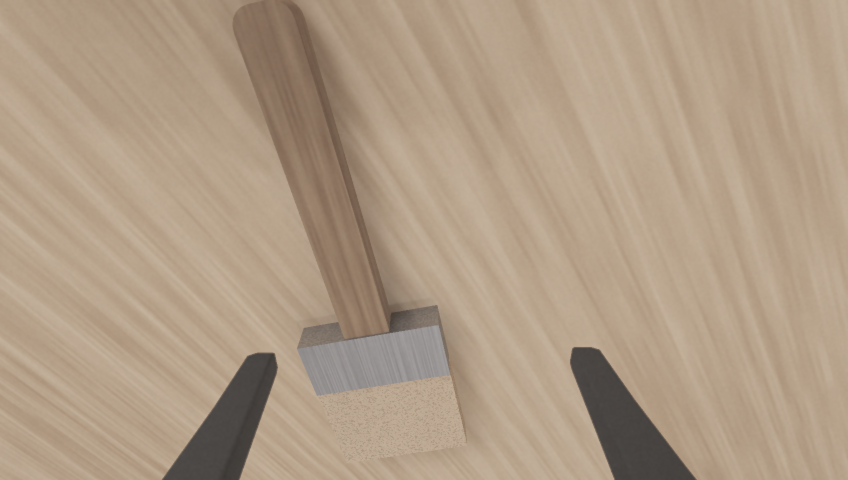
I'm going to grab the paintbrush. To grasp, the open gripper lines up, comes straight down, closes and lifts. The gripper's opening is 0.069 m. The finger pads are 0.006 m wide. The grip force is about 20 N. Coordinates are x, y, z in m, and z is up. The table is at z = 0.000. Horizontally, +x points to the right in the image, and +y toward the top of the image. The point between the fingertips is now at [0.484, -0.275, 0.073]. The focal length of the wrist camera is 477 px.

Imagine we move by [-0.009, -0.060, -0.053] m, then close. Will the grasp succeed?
No

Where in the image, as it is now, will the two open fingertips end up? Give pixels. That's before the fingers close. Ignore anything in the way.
[310, 381] and [486, 378]
